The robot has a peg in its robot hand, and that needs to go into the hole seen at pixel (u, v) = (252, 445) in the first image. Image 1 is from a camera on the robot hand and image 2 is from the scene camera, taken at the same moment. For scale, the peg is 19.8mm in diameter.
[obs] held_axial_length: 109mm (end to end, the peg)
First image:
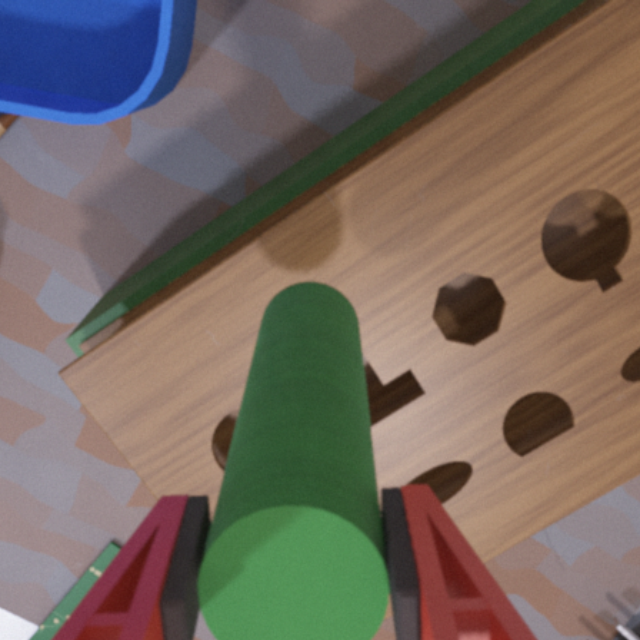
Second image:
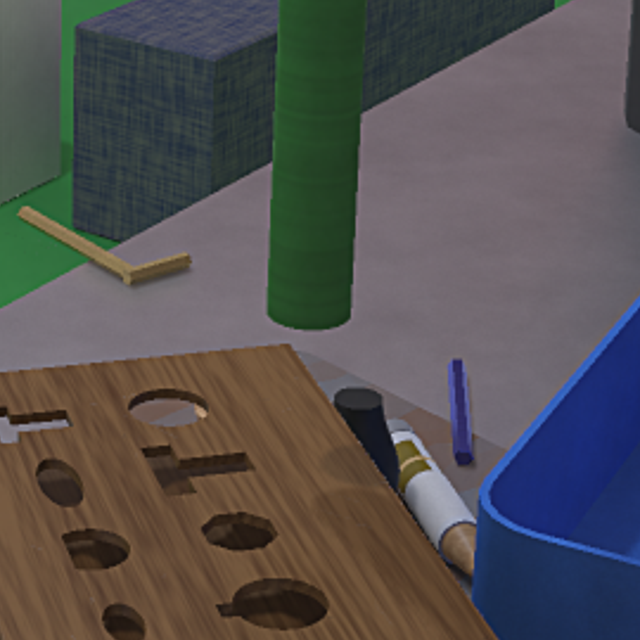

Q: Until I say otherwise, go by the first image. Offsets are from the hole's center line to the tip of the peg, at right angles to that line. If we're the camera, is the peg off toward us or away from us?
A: toward us
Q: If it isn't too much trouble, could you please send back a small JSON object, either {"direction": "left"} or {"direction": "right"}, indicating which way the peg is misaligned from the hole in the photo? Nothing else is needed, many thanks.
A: {"direction": "right"}
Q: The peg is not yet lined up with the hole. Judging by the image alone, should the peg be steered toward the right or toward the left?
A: Toward the left
